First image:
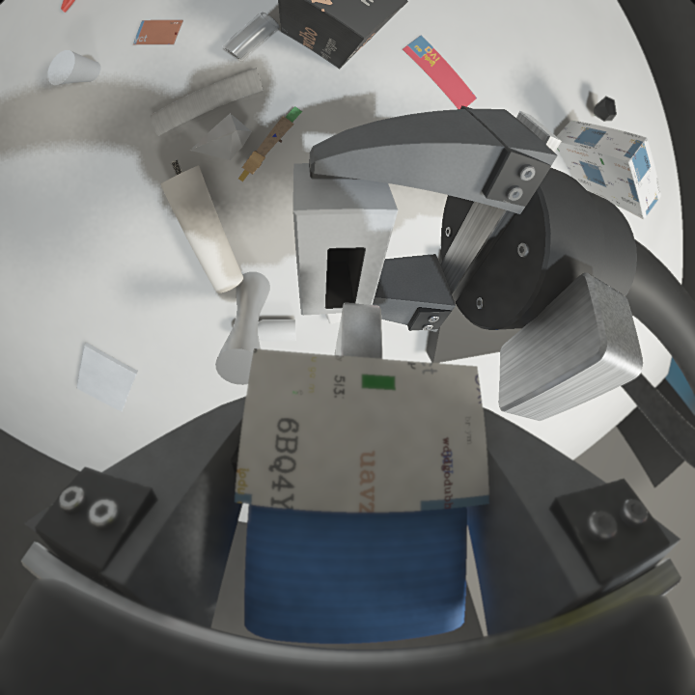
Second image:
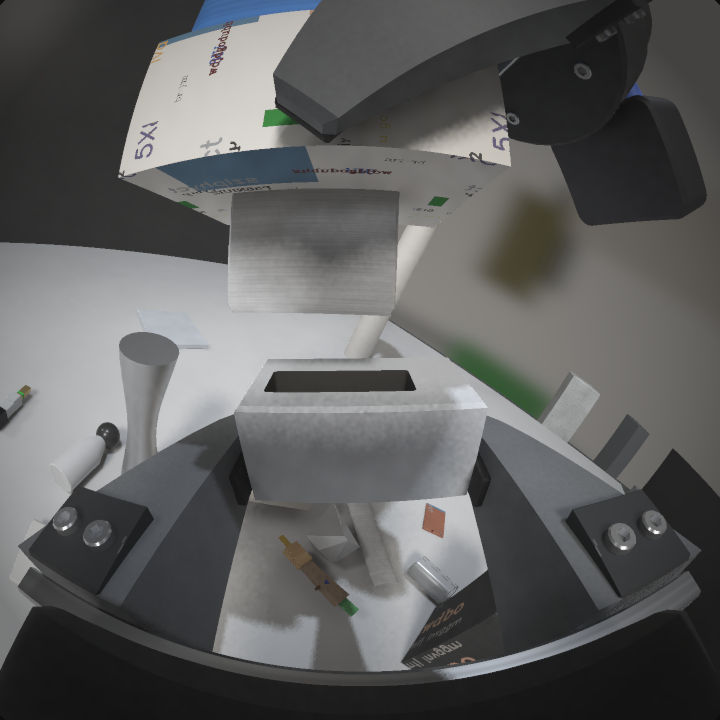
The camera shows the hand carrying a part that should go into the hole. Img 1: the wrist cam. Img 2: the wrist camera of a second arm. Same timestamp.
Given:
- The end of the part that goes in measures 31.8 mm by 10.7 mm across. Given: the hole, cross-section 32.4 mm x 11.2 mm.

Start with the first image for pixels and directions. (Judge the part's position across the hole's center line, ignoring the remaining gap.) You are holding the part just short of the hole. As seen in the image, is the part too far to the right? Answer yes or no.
Yes

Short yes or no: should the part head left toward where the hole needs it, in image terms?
Yes

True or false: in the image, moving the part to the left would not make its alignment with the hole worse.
True

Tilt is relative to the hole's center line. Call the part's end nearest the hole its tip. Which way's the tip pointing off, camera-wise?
Away from the camera.

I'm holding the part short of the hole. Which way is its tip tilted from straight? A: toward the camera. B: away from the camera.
B

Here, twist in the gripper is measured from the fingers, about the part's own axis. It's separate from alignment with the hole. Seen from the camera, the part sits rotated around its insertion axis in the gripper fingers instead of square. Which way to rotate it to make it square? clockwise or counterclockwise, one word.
counterclockwise

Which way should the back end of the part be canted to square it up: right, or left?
It should be canted right.

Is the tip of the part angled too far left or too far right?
Too far right

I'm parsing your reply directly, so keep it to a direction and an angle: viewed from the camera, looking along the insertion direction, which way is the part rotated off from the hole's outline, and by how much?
clockwise 2°

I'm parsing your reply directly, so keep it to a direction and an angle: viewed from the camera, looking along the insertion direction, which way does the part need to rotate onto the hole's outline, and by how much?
counterclockwise 2°

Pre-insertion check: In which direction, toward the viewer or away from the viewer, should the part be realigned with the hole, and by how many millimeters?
Toward the viewer, 5.6 mm

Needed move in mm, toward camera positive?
5.6 mm
